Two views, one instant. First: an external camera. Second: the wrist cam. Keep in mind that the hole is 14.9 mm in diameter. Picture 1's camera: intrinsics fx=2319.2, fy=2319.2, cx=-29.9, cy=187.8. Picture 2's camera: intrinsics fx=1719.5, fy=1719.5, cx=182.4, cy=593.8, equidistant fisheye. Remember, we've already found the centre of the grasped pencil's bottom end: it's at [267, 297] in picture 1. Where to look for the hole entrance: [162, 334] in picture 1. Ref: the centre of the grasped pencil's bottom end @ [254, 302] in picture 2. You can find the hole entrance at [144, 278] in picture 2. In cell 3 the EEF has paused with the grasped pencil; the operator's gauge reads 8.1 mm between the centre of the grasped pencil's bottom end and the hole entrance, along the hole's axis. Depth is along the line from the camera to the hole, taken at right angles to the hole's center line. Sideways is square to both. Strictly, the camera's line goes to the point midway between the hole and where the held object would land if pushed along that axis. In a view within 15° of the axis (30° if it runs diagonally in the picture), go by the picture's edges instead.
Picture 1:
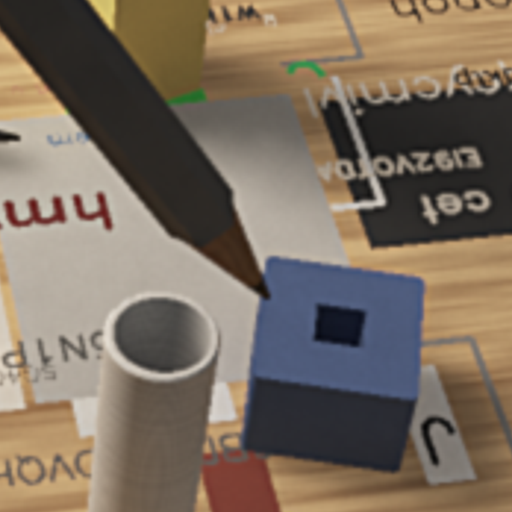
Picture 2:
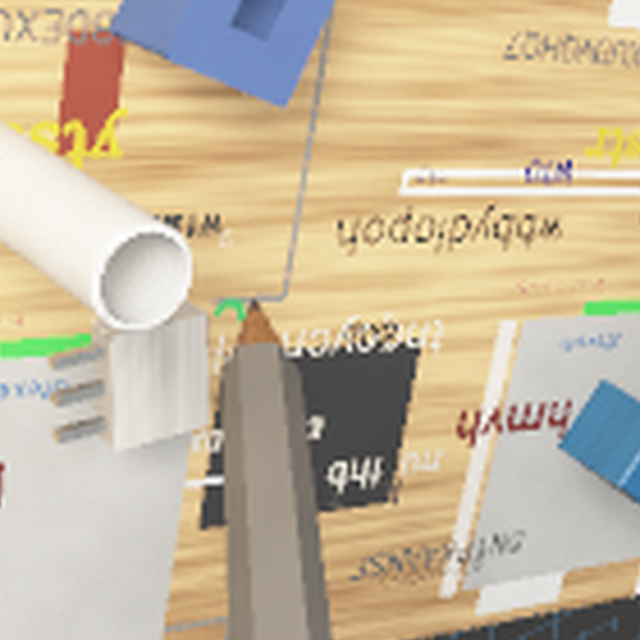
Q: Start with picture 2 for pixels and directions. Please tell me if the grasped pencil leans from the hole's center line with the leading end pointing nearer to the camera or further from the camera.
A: Further
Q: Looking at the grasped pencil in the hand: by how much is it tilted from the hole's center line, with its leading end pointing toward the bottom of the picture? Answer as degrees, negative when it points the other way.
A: -19
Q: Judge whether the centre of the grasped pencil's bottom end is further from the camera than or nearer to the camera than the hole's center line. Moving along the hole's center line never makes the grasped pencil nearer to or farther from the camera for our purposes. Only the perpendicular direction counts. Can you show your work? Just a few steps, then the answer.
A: Picture 2: leading end at [254, 302], hole at [144, 278]
Picture 1: leading end at [267, 297], hole at [162, 334]
Let g be the gap along the axis, d the offset away from picture 2's camera, and s the offset downward in picture 2
s ≈ -6.3 mm
In picture 2 it looks 15.5 mm out along the axis: 0.58 g + 0.81 d + 0.02 s = 15.5
In picture 1 it looks 7.4 mm out along the axis: 0.65 g - 0.19 d - 0.74 s = 7.4
Solving: g = 8.1 mm, d = 13.5 mm
Answer: Further
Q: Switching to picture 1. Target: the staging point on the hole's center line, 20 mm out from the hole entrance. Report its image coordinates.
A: [173, 244]
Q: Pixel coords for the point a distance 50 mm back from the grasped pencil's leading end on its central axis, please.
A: [127, 120]
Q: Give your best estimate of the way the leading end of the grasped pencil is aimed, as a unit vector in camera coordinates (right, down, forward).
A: [0.46, 0.50, 0.74]
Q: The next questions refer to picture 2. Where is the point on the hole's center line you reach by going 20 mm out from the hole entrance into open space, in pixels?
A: [212, 326]
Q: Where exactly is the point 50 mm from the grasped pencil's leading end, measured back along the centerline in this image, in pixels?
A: [267, 463]
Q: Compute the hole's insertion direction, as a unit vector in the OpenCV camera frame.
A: [-0.49, -0.48, 0.73]
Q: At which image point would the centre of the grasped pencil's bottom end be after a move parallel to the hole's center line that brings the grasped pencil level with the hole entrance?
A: [226, 284]
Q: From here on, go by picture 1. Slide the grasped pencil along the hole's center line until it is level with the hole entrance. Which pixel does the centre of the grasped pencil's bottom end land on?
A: [261, 332]
